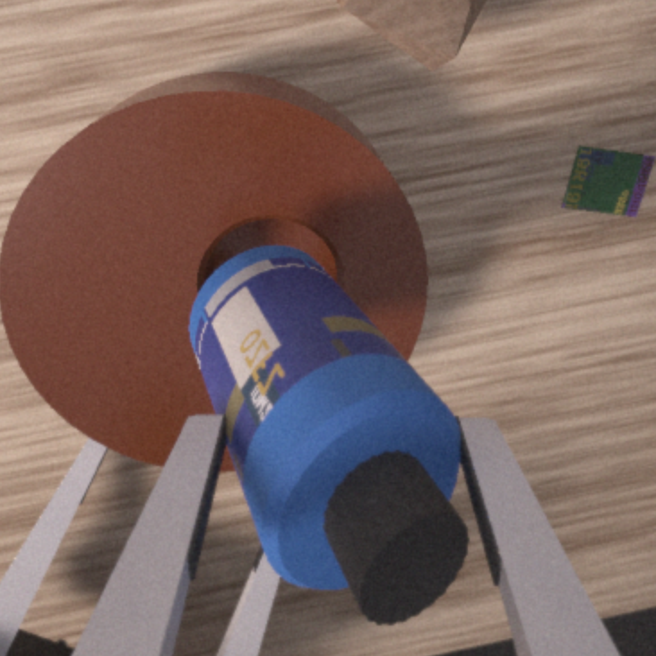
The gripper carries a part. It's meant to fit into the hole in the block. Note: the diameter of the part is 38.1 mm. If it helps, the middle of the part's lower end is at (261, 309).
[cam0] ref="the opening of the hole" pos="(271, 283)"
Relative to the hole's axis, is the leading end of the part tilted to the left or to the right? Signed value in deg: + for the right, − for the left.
-19

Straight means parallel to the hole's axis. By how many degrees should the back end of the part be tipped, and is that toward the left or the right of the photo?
19°, toward the left.

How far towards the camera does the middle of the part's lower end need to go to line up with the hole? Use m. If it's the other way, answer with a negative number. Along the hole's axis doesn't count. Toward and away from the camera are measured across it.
-0.0024

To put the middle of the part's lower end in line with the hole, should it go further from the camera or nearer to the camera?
Further

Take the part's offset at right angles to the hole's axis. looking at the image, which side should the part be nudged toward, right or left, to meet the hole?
right

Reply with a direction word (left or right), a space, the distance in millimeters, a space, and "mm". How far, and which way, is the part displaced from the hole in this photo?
left 2.8 mm
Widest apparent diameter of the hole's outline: 134 px
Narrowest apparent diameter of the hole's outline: 119 px
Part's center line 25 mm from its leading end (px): (296, 368)
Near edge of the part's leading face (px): (261, 250)
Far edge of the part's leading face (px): (260, 365)
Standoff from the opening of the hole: 0.0173 m
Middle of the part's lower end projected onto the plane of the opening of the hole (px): (262, 276)
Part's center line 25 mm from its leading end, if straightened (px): (259, 374)
